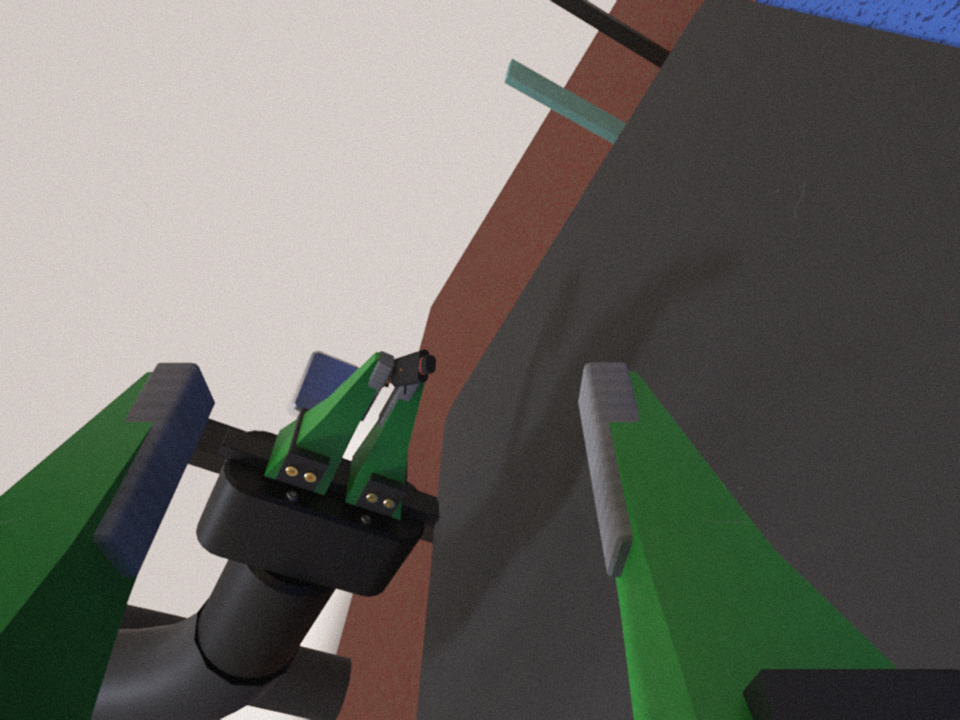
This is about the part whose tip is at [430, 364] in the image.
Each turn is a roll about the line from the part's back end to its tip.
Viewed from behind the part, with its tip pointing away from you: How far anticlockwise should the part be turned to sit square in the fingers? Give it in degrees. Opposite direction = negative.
17

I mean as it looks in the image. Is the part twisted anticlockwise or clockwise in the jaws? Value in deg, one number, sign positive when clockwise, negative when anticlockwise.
-17

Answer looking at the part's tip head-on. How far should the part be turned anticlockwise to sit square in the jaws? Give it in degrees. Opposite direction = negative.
-17

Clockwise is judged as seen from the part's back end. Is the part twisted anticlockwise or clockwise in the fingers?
Clockwise
